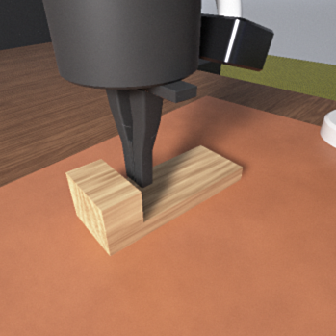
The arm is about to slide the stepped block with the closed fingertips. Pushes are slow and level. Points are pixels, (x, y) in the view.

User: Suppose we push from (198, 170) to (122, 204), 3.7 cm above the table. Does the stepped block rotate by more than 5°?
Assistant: Yes.
